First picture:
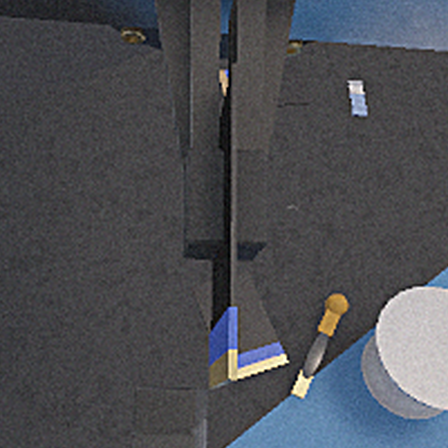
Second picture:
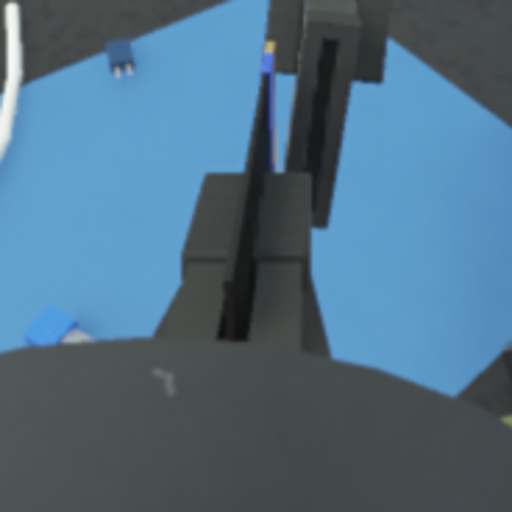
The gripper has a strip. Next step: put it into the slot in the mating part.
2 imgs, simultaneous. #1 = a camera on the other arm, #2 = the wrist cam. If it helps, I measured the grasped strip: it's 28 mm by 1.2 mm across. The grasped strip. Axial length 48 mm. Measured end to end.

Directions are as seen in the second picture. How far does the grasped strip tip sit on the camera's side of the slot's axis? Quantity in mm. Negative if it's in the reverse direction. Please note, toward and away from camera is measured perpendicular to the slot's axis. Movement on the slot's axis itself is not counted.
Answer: +0.5
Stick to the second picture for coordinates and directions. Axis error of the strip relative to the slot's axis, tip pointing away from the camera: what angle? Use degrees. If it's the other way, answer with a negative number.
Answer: -2.6
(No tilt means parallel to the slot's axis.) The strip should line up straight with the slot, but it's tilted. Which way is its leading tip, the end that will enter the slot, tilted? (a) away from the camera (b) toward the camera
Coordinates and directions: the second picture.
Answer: b
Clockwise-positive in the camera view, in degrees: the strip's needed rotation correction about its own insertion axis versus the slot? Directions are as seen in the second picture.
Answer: 7.7°
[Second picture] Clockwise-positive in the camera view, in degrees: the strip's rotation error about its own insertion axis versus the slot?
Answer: -7.7°
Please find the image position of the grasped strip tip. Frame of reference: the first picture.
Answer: [221, 384]
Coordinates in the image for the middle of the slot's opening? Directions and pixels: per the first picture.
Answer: [177, 389]
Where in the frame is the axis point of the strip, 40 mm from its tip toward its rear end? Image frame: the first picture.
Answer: [223, 150]
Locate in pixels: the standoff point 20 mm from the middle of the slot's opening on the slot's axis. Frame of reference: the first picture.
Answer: [179, 266]
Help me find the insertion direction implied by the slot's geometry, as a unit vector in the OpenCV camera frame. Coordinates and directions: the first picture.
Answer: [-0.01, 0.99, -0.15]
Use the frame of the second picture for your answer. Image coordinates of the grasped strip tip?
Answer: [272, 126]
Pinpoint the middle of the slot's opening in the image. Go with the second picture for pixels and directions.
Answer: [317, 129]
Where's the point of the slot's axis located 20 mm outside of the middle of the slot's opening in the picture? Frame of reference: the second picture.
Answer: [316, 207]
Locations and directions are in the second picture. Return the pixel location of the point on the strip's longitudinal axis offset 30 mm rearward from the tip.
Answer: [252, 268]
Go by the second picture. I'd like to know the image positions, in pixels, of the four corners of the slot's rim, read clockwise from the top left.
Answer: [323, 39], [339, 41], [312, 213], [297, 211]
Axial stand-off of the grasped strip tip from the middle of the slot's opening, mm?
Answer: 0.8 mm
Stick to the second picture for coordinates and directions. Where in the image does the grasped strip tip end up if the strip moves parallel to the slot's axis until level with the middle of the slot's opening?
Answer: [272, 123]
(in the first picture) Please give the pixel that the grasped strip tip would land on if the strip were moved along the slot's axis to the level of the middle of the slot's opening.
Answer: [221, 389]
